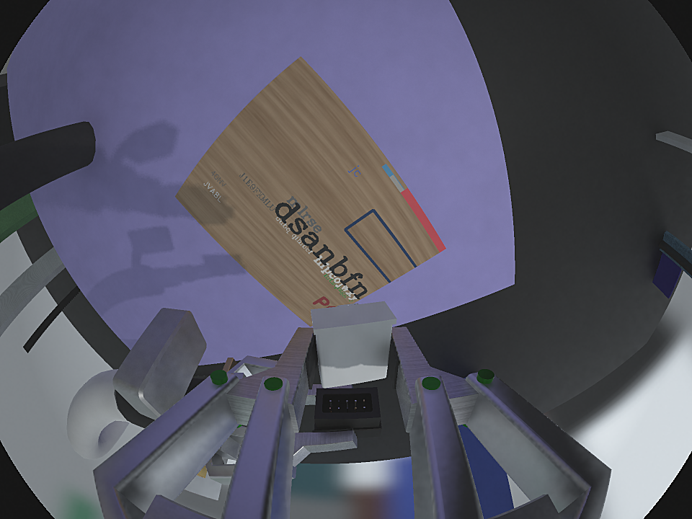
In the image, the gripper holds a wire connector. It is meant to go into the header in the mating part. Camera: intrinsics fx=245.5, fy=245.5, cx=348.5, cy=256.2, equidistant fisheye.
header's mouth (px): [347, 403]
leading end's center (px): [352, 373]
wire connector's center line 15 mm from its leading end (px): [352, 344]
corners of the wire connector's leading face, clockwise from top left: [318, 368], [378, 359], [387, 378], [322, 389]
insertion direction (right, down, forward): [0.01, 0.89, 0.46]
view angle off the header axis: 29°
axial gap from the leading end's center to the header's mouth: 34 mm
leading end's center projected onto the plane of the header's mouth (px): [352, 412]
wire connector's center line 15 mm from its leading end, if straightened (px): [352, 348]
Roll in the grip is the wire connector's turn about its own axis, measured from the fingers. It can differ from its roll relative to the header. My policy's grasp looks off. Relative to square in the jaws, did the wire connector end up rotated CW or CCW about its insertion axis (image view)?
CCW
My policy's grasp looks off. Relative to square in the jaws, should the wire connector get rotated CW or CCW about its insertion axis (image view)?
CW
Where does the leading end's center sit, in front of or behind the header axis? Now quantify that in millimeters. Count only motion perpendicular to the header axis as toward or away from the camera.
in front, 6 mm
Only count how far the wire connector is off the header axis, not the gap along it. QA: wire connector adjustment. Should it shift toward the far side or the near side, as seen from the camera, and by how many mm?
Far side, 6 mm
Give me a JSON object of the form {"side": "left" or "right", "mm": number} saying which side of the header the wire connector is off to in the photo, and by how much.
{"side": "right", "mm": 2}
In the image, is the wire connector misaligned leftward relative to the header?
No
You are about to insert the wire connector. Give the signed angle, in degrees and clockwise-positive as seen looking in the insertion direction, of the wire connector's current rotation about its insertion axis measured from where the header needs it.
-11°
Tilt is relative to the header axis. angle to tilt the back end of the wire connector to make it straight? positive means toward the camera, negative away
+8°
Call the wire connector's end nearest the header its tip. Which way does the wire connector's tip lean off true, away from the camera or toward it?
Toward
